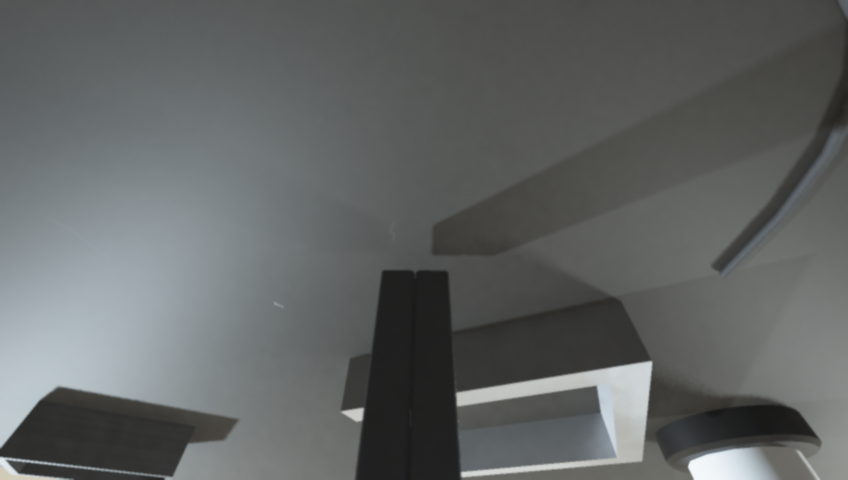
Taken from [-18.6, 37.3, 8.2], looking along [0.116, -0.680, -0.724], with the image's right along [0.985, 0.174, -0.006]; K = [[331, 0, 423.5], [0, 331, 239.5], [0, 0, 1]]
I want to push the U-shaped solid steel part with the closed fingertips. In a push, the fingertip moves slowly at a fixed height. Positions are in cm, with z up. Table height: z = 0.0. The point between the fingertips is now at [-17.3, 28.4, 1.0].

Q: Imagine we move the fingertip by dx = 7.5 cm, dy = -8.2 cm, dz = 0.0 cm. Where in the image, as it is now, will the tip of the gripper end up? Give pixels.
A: [528, 393]

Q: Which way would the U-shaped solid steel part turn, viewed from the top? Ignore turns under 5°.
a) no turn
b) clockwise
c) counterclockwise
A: a

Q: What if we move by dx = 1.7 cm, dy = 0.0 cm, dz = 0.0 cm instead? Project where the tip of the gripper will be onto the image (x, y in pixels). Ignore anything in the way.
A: [462, 288]
